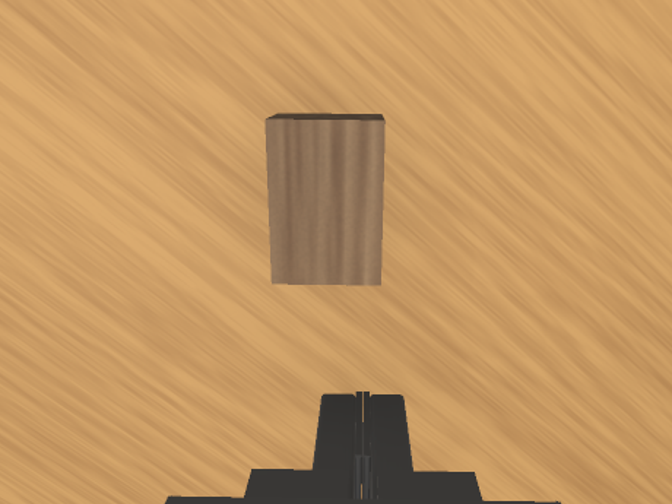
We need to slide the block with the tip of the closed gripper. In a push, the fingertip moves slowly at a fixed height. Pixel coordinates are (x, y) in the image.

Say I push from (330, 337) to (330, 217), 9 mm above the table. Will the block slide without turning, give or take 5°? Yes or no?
Yes
